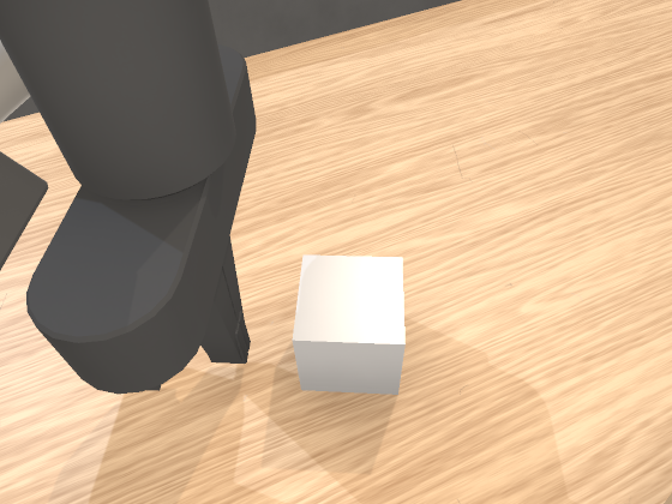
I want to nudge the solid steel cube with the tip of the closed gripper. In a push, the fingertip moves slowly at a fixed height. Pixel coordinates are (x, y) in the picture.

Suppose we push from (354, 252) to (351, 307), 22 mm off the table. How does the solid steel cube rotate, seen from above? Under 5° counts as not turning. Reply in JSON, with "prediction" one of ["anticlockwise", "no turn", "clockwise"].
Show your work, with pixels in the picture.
In the picture, it goes mostly down.
The center of mass is at (350, 325).
The push's line passes through the center of mass.
Pushing down, through the center of mass, slides it with almost no turn.
Answer: {"prediction": "no turn"}
